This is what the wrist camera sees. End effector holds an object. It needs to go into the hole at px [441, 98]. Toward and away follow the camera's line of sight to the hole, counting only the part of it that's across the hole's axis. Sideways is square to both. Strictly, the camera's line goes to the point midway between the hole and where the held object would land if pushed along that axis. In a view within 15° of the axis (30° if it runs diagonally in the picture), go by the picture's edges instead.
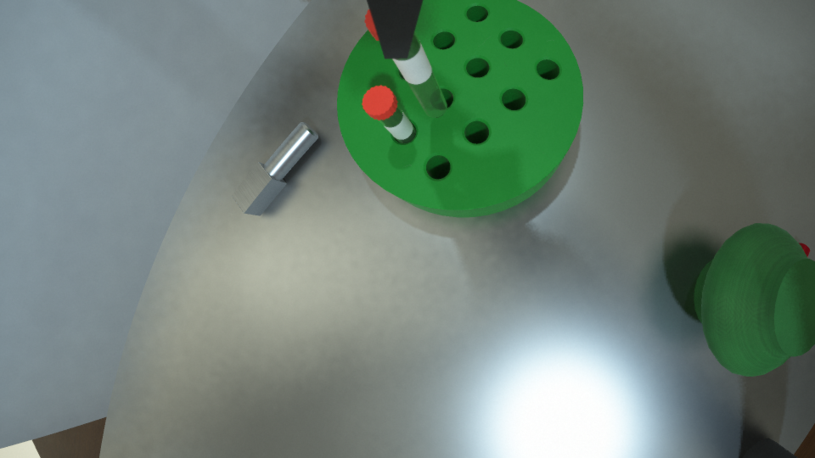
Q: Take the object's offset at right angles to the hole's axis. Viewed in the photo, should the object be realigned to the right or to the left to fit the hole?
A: Right

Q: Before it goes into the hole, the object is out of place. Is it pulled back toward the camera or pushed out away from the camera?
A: Pulled back

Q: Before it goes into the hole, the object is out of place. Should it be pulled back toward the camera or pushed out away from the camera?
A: Pushed out
